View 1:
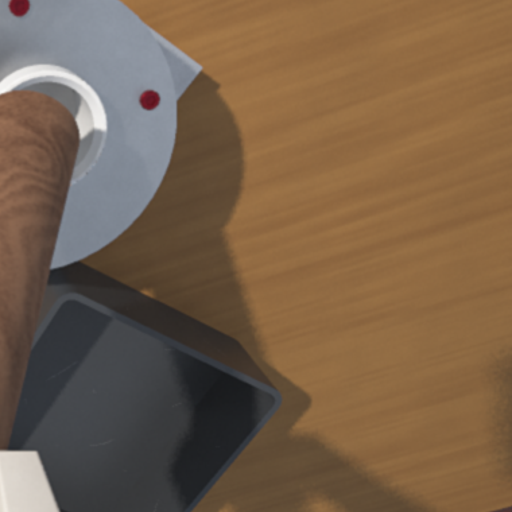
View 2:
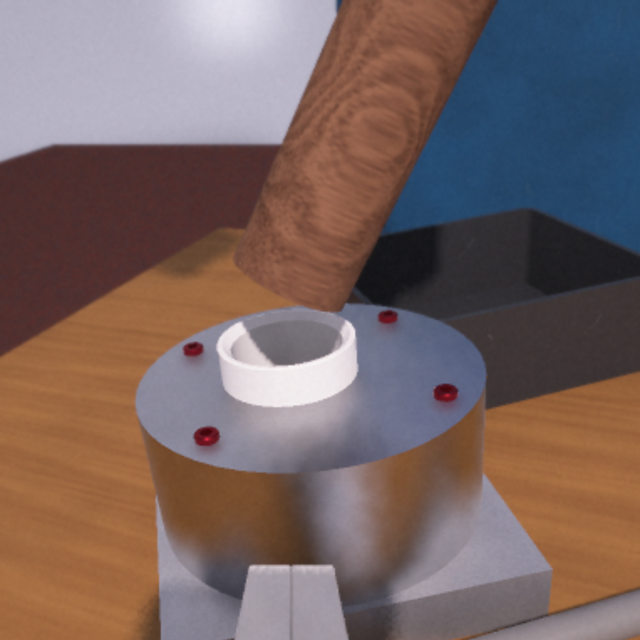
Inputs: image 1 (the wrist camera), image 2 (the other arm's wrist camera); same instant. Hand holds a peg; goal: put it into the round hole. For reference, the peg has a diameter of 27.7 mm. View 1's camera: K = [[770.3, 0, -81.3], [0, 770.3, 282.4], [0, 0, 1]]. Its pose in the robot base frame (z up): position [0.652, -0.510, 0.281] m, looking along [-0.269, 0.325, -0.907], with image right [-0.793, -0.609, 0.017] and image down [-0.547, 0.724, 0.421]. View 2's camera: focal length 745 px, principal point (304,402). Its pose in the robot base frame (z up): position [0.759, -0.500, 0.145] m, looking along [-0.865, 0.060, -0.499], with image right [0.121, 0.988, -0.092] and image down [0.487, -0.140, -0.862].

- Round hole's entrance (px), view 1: (45,134)
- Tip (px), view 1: (26,135)
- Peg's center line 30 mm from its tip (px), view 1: (2,214)
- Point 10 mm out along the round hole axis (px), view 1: (51,143)
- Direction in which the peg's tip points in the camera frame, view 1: [0.28, -0.74, 0.61]
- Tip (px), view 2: (288,282)
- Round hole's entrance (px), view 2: (285,336)
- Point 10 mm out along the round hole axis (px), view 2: (281,299)
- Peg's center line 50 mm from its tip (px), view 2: (389,66)
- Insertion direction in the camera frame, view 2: [0.09, 0.86, 0.50]
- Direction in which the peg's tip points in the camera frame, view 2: [-0.42, 0.82, 0.38]
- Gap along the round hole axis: 18 mm
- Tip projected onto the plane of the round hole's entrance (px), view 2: (296,351)
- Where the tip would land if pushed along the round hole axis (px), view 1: (17,119)

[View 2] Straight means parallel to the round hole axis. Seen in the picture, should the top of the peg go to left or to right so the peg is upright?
left

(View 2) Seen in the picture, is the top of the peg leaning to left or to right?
right

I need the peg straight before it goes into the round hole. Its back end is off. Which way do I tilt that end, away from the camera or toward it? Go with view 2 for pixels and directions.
Toward the camera.

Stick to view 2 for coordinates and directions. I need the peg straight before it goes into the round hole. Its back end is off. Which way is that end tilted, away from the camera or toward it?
Away from the camera.

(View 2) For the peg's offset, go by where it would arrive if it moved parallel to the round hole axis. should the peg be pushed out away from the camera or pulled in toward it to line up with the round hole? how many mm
pushed out away from the camera, 9 mm

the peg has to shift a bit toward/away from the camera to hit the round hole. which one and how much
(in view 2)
away, 9 mm
